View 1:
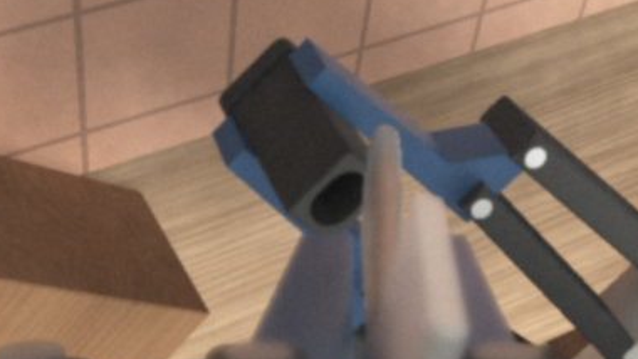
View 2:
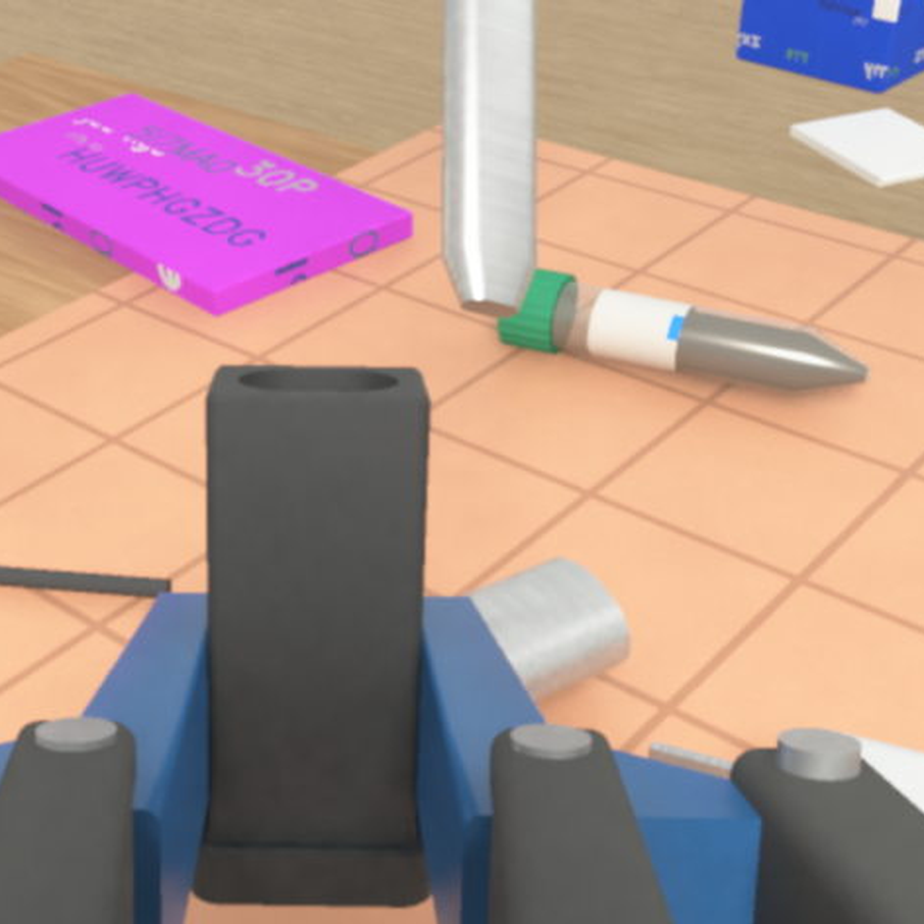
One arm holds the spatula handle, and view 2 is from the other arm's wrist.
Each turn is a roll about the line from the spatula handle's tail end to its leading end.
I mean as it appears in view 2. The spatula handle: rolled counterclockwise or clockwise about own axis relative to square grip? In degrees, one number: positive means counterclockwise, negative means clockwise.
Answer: 17
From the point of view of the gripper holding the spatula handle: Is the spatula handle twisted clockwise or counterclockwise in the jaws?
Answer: Clockwise
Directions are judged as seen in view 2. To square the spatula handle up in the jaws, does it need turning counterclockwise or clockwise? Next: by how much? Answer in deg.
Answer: 17 degrees clockwise
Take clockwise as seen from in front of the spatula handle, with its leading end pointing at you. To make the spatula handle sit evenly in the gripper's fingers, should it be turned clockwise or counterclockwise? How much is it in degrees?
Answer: 17 degrees clockwise
